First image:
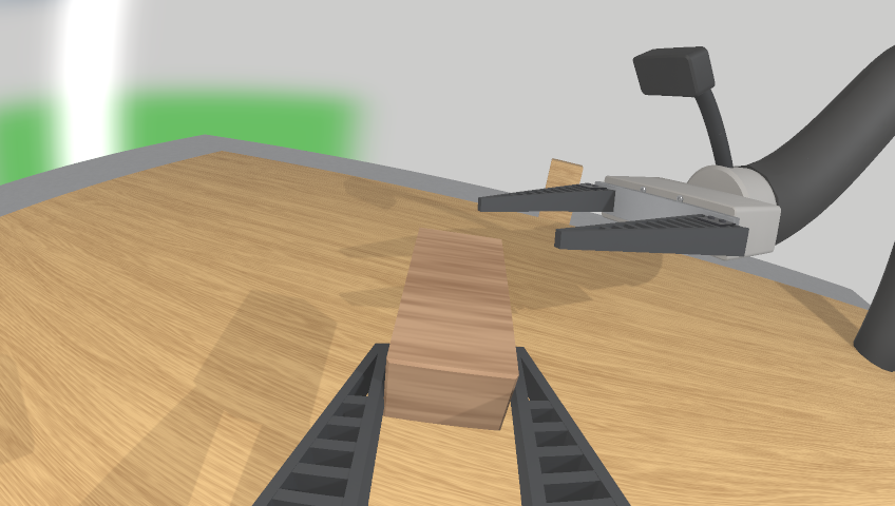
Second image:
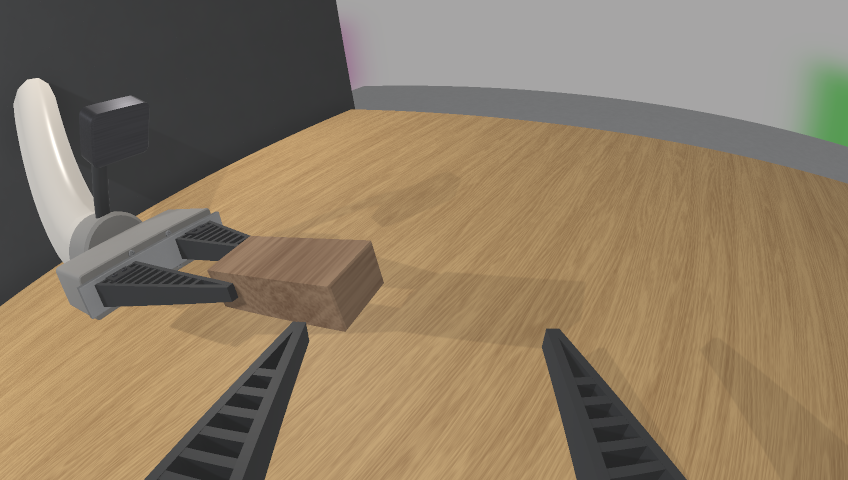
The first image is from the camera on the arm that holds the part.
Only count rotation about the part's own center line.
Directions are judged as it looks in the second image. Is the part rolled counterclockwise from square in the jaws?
yes
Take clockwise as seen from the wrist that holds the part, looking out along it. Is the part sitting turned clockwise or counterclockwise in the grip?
clockwise
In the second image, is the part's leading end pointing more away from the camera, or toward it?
toward
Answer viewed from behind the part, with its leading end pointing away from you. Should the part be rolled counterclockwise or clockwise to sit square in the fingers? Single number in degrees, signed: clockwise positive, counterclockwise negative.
-7
